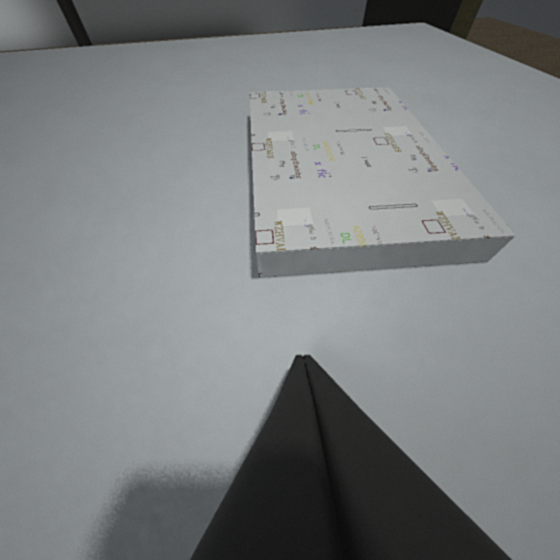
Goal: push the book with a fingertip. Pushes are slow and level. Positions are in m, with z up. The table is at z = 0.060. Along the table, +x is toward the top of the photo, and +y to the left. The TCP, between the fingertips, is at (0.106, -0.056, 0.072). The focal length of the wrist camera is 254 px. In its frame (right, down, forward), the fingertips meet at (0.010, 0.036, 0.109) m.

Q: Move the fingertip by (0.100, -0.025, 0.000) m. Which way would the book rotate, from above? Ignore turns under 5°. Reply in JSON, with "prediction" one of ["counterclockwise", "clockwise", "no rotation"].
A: {"prediction": "no rotation"}
